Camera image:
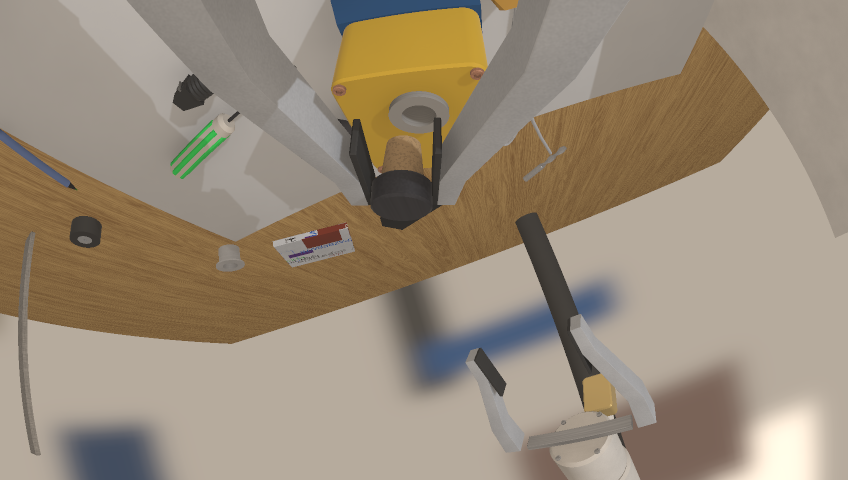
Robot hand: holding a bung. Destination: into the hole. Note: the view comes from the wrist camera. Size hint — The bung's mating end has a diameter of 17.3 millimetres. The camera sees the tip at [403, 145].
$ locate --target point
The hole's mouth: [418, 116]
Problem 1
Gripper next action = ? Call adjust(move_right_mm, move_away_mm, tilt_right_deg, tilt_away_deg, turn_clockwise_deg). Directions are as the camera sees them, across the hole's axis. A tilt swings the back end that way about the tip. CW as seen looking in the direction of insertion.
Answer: adjust(6.7, 14.2, 0, 3, 0)
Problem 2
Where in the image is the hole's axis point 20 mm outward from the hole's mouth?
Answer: [418, 149]
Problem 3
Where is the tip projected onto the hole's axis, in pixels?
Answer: [418, 162]
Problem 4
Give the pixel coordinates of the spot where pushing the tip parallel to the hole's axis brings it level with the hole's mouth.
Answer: [405, 97]
